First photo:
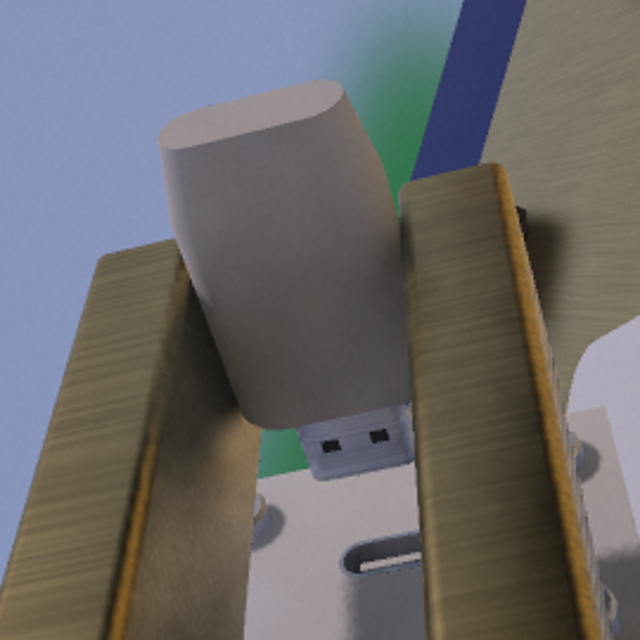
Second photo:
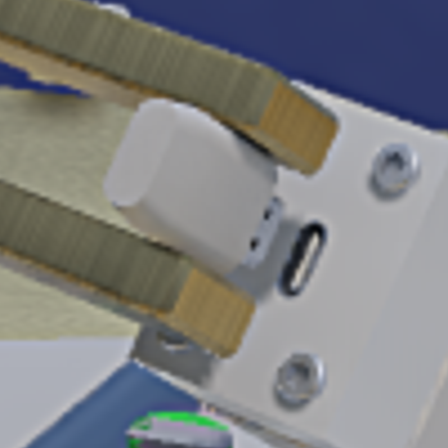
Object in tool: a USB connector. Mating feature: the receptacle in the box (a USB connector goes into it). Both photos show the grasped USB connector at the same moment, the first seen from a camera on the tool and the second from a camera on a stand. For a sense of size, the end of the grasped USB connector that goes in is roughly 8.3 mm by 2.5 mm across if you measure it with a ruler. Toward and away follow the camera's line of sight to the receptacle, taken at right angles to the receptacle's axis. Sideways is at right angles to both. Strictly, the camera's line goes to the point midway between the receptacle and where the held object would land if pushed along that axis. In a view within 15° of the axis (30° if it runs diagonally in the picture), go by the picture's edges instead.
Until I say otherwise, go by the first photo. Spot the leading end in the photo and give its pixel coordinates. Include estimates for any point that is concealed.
(366, 464)

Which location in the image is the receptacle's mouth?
(399, 551)

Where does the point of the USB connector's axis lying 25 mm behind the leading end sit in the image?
(271, 178)

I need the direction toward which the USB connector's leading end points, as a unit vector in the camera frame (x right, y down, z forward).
[0.27, 0.84, 0.47]

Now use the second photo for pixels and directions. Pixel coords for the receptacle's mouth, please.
(302, 259)

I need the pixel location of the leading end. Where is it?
(265, 233)

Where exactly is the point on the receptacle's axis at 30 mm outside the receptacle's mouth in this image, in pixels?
(181, 179)

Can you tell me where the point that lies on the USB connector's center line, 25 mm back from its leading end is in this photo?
(162, 166)

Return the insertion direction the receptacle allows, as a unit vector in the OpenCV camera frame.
[0.47, 0.36, 0.80]

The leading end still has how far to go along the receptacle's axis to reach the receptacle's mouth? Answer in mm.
9.2 mm

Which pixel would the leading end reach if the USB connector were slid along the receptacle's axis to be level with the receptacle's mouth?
(301, 257)

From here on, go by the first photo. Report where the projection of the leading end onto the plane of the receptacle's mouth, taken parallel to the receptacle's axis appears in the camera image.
(396, 554)

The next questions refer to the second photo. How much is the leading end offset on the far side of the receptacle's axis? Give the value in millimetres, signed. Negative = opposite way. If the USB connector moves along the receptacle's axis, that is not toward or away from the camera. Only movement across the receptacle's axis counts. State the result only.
+0.3

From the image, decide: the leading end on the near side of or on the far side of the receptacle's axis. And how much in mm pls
Far side, 0.3 mm

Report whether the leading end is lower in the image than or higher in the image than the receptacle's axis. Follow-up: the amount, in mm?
Higher, 0.2 mm
